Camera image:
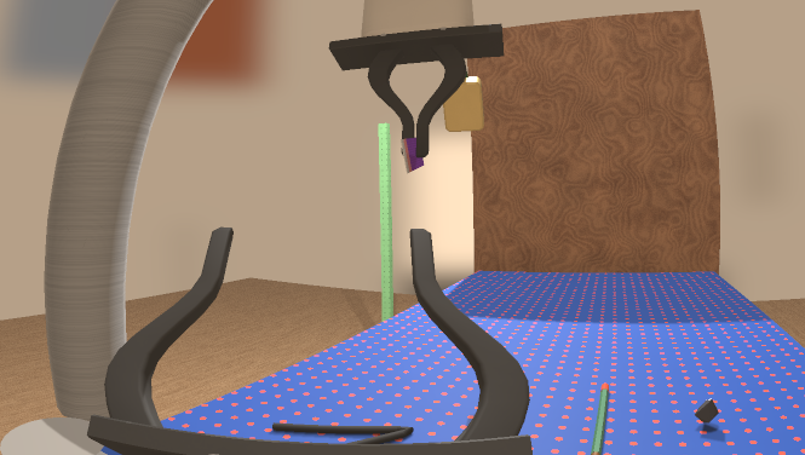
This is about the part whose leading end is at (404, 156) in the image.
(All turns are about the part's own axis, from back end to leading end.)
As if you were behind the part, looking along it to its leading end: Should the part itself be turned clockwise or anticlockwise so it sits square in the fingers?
Anticlockwise
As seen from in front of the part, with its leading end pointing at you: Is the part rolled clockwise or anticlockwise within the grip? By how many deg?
7 degrees anticlockwise
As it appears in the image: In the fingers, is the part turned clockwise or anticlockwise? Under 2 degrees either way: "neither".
Anticlockwise
